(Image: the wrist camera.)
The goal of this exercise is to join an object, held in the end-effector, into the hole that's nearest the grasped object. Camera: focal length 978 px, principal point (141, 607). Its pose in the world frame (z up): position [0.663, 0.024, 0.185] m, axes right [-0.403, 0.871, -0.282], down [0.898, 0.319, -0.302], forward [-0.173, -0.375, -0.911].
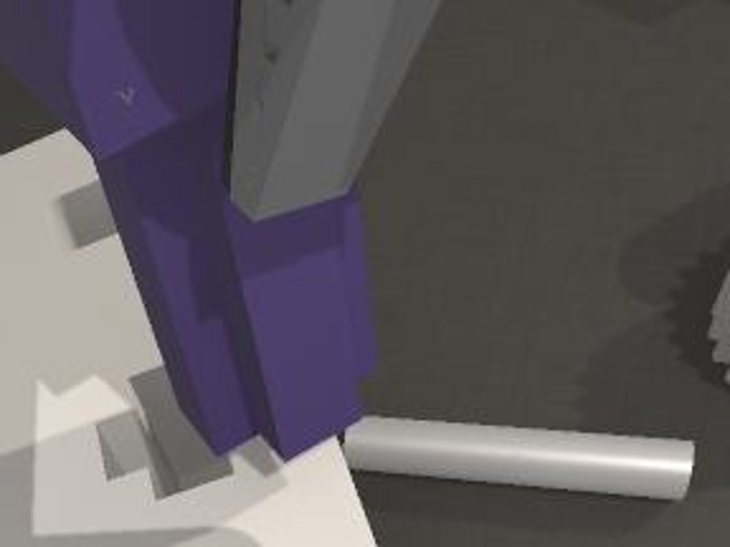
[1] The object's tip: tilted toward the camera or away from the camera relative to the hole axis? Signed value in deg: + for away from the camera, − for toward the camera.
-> -4

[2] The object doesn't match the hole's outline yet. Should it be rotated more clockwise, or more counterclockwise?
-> It should be rotated more clockwise.

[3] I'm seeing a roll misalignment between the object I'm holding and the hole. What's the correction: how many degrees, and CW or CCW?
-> 17° CW

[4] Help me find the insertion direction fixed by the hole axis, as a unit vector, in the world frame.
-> [0.14, 0.11, -0.98]

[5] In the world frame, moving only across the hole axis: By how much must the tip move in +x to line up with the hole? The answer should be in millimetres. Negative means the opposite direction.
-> 4.0

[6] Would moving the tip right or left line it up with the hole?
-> Left

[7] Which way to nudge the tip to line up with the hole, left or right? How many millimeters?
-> Left, 13.5 mm

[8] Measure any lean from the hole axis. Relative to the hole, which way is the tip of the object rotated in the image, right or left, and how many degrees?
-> Left, 4 degrees

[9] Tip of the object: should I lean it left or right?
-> Right.

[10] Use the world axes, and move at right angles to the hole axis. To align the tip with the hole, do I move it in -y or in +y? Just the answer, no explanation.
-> -y

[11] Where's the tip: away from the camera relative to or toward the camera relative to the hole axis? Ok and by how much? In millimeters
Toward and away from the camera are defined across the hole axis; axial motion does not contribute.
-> Toward, 6.8 mm

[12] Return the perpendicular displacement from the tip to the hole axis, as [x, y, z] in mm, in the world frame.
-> [4.0, -14.6, -1.1]

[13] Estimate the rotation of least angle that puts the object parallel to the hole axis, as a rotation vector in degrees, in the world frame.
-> [0, 6, 1]
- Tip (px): (276, 389)
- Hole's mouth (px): (178, 423)
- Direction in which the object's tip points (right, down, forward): [0.28, 0.54, 0.79]

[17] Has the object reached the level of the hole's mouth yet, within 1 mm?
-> No
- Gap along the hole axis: 6.4 mm
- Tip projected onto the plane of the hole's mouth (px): (286, 420)
